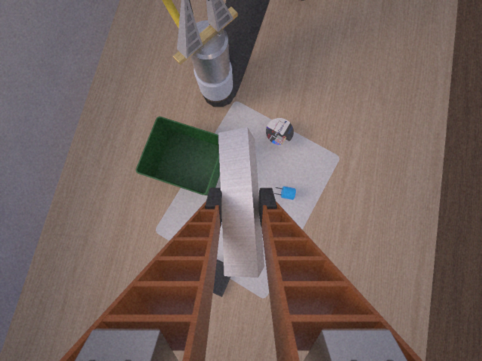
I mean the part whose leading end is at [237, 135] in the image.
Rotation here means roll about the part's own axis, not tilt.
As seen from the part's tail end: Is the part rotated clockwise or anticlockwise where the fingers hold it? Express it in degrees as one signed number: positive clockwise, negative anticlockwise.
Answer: -17.6
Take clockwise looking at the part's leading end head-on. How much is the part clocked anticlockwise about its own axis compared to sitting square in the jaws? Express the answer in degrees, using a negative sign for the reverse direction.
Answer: -17.6
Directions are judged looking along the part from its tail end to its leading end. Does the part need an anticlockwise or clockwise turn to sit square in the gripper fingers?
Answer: clockwise
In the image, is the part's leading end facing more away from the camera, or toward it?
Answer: away
